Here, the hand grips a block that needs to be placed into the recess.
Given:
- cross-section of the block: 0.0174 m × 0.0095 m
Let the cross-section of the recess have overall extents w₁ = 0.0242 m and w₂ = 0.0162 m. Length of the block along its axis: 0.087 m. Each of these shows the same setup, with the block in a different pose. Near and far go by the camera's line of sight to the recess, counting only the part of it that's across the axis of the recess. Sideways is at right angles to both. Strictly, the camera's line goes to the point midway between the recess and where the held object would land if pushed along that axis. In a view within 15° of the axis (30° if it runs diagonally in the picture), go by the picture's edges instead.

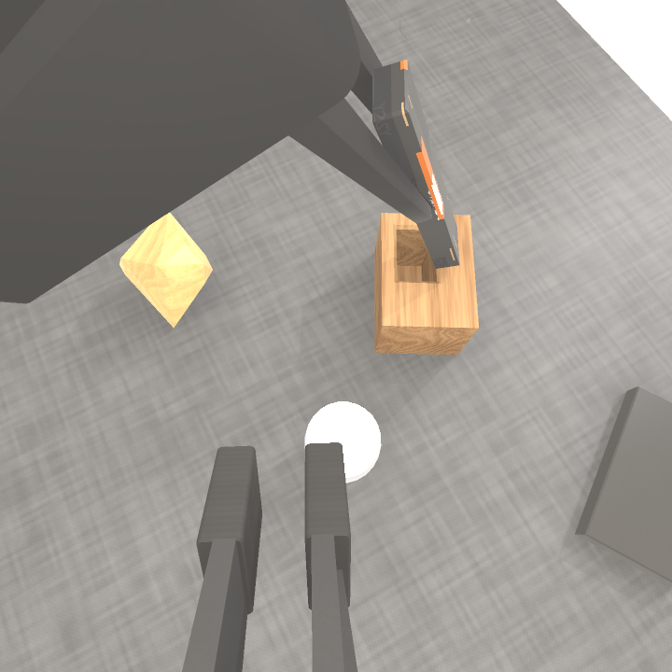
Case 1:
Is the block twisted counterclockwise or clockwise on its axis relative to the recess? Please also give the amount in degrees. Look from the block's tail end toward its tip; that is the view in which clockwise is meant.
0.0°

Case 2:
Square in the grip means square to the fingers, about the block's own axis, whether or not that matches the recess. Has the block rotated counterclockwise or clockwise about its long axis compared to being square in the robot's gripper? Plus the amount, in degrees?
0.0°

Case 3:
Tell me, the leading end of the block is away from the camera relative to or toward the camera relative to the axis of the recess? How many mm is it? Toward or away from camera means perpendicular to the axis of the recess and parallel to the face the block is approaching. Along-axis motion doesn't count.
5 mm away

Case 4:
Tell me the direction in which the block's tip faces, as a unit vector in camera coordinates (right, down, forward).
[0.36, 0.32, 0.88]

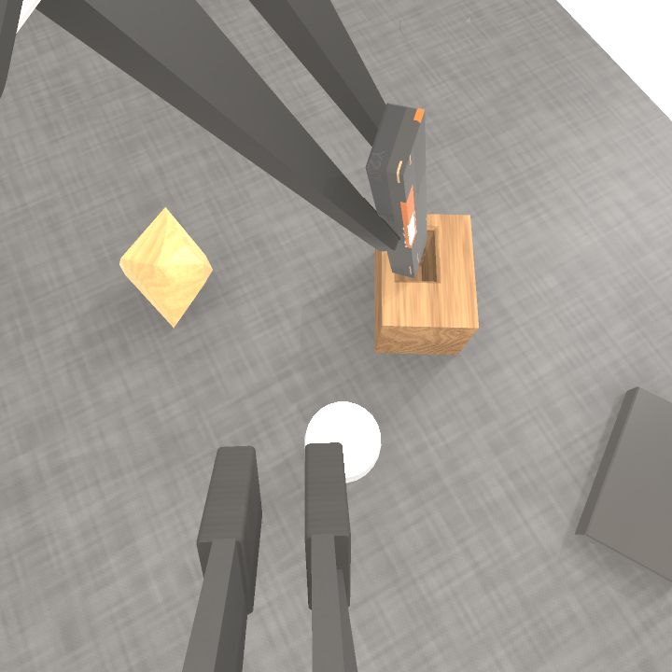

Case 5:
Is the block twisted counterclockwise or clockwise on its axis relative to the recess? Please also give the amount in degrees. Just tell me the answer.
18.0° clockwise

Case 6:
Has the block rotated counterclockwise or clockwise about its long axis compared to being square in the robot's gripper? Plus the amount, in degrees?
0.7° clockwise

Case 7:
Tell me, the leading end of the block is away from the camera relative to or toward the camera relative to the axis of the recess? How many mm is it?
4 mm toward

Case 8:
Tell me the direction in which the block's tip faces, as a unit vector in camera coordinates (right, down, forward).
[0.18, 0.17, 0.97]

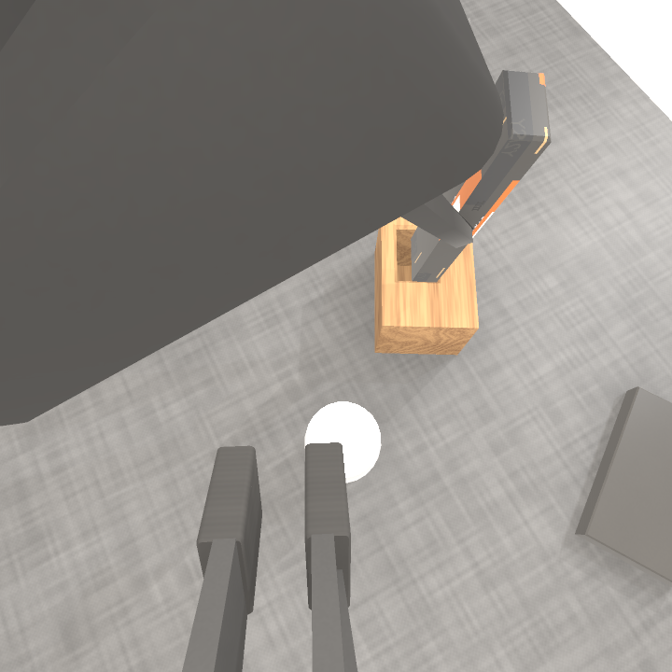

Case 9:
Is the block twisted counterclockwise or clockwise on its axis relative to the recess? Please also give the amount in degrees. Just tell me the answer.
0.8° counterclockwise

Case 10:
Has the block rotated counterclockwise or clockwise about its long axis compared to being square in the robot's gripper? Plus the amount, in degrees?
1.9° clockwise

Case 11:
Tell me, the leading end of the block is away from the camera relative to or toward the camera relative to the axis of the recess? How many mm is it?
10 mm toward

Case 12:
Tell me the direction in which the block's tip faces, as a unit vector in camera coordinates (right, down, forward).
[-0.09, 0.24, 0.97]

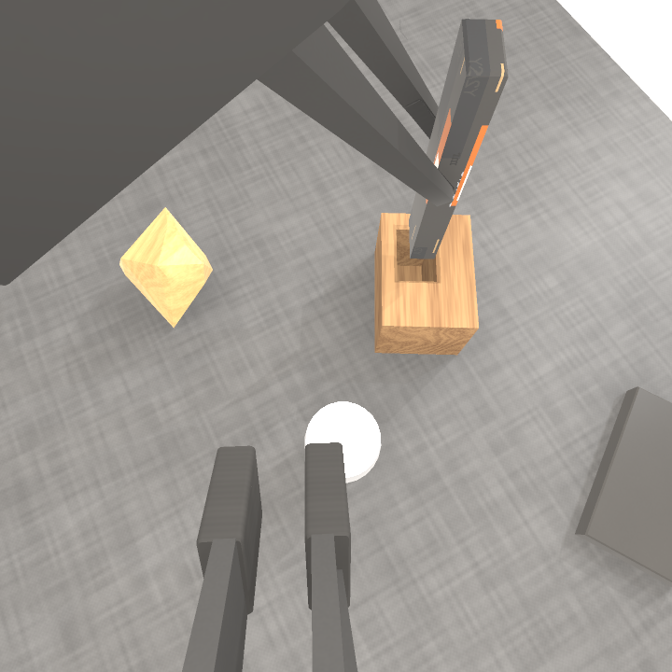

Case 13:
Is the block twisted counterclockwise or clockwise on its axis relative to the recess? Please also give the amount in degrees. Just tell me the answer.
0.0°

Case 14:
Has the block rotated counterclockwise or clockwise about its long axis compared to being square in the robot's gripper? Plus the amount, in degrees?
0.0°

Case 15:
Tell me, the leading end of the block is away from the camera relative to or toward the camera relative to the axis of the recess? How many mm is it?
0 mm

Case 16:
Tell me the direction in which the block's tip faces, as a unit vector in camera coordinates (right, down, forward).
[-0.01, 0.33, 0.94]

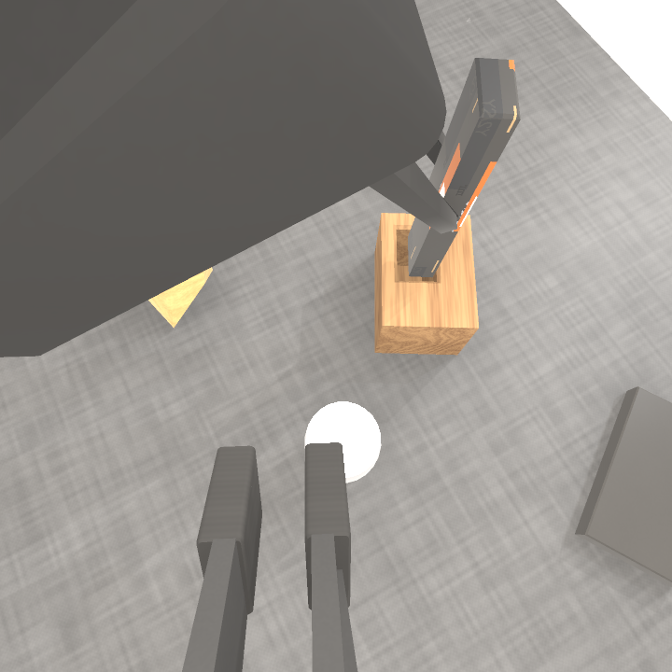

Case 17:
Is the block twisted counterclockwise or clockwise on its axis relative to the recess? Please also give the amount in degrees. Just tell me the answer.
0.0°

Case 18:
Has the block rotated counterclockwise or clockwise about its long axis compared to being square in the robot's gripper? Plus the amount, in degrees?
0.0°

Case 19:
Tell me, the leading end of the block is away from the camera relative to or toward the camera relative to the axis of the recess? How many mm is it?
6 mm toward

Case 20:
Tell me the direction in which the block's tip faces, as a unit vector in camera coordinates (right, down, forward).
[-0.05, 0.31, 0.95]

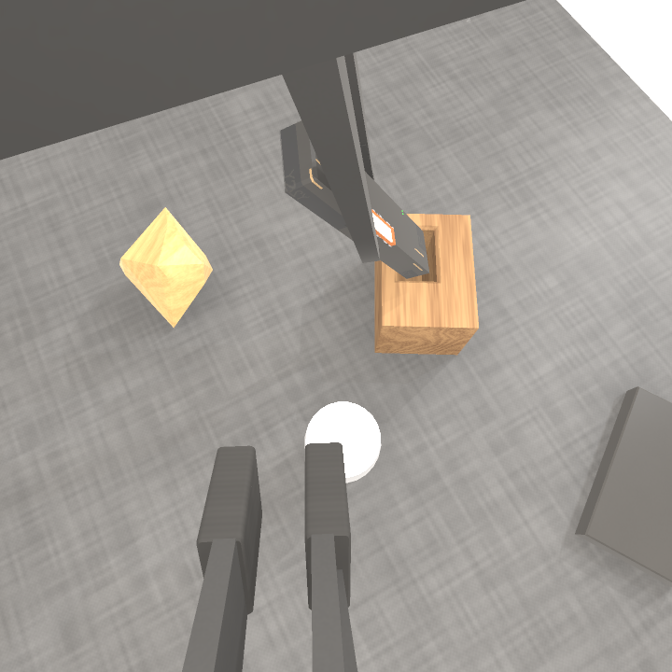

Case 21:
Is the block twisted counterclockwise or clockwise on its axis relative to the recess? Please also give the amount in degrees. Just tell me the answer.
5.7° counterclockwise

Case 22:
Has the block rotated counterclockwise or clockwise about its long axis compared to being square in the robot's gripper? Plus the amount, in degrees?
2.4° clockwise

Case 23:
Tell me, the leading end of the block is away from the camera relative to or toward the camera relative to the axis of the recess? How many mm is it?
6 mm toward

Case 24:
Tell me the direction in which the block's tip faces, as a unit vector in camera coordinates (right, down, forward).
[0.47, 0.15, 0.87]

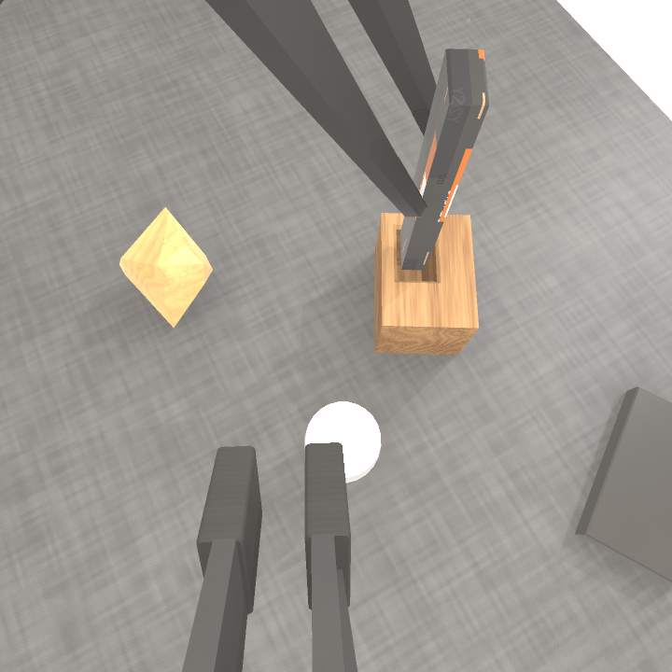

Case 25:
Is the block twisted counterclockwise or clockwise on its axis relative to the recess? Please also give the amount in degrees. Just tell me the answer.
0.0°

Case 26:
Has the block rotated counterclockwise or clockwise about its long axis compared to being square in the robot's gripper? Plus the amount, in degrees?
26.2° counterclockwise

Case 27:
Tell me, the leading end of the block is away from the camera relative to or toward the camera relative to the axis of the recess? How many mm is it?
2 mm toward

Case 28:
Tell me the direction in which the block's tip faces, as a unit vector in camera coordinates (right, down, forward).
[-0.01, 0.33, 0.94]

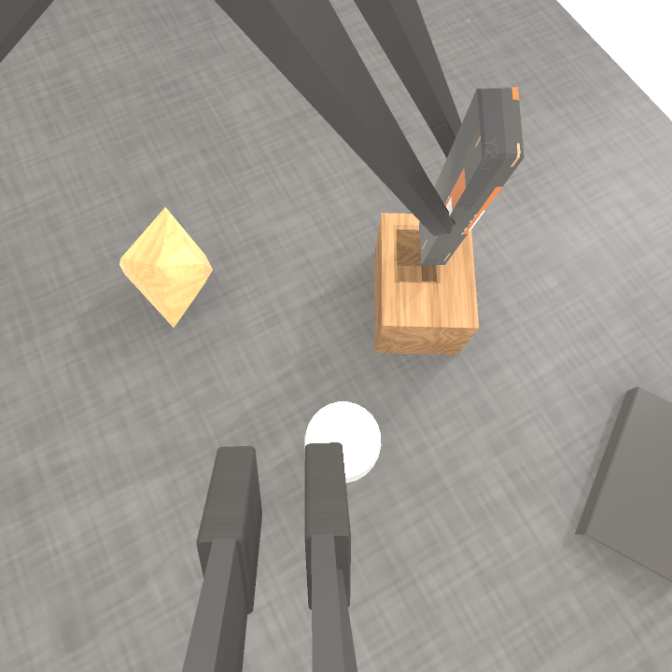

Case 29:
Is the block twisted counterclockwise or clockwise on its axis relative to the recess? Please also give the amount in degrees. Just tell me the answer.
3.1° counterclockwise

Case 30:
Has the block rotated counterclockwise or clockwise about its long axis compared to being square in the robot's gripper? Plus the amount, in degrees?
23.3° counterclockwise

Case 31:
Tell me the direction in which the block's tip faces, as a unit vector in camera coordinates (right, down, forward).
[0.01, 0.14, 0.99]
